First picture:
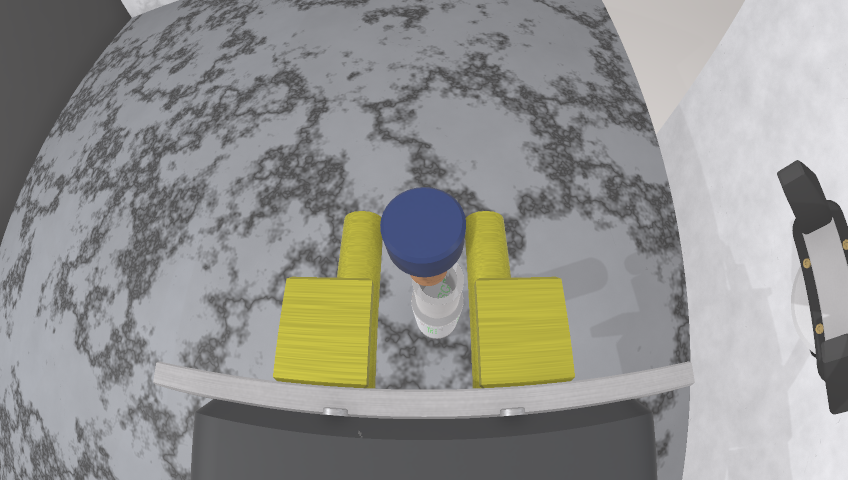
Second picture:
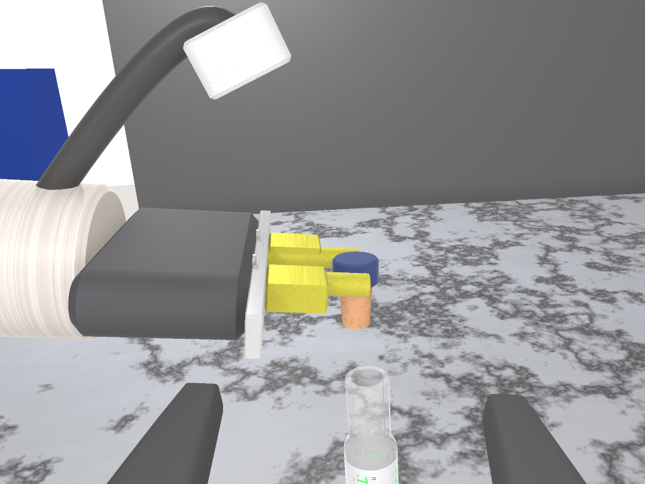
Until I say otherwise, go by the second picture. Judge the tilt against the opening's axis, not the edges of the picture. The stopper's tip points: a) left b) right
a

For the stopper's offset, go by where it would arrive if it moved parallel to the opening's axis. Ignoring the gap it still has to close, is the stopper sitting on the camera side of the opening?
No

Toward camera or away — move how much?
3.1 mm toward the camera.

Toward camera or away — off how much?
3.1 mm away from the camera.

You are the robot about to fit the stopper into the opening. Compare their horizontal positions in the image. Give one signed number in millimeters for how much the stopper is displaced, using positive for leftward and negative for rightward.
+4.1 mm

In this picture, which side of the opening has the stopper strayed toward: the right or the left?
It has strayed toward the left.

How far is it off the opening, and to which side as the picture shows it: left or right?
4.1 mm to the left
